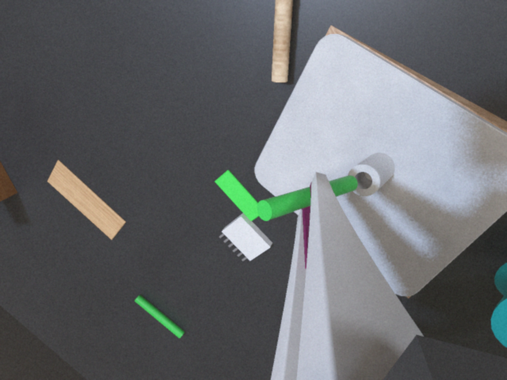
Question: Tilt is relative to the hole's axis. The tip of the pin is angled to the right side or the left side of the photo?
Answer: It is angled to the right side.
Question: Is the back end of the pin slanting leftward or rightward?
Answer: It slants leftward.
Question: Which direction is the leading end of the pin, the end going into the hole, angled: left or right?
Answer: right
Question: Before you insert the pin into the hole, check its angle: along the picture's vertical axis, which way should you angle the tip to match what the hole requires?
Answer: Up
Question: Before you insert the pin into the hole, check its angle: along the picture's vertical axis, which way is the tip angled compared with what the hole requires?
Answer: Down
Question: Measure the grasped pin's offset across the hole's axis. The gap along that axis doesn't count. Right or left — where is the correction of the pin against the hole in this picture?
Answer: Right
